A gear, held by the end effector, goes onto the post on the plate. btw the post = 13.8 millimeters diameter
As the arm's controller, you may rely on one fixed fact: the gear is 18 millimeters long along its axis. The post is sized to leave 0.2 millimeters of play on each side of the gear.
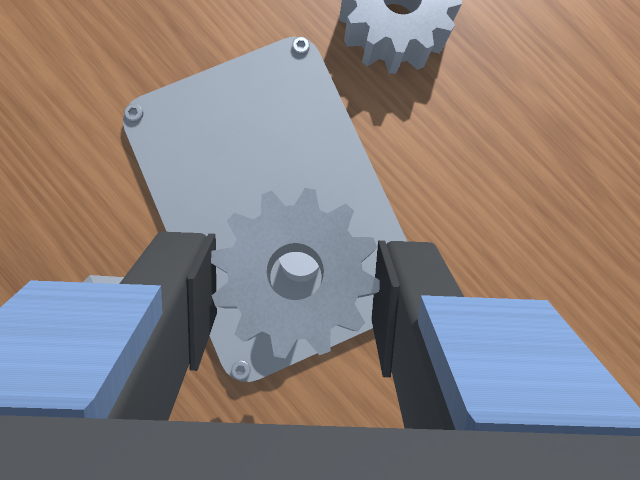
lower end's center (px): (295, 277)
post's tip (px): (300, 253)
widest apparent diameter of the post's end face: 44 px
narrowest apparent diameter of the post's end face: 43 px
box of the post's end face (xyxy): [278, 232, 322, 275]
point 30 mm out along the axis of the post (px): (300, 239)
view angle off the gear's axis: 5°
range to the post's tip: 18.5 cm
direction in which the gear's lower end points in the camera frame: [-0.03, 0.14, 0.99]
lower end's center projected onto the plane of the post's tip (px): (296, 282)
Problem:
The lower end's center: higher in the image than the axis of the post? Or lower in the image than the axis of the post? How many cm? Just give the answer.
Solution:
0.89 cm lower
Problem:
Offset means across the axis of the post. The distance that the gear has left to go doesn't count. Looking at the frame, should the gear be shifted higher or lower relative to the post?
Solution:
Higher
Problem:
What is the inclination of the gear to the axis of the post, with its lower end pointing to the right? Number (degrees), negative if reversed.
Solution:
0
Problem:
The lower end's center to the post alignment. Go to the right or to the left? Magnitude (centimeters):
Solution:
0.12 cm right
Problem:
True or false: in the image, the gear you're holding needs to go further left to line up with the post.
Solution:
False
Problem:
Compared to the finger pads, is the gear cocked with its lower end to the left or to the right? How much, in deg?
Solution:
0°
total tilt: 0°
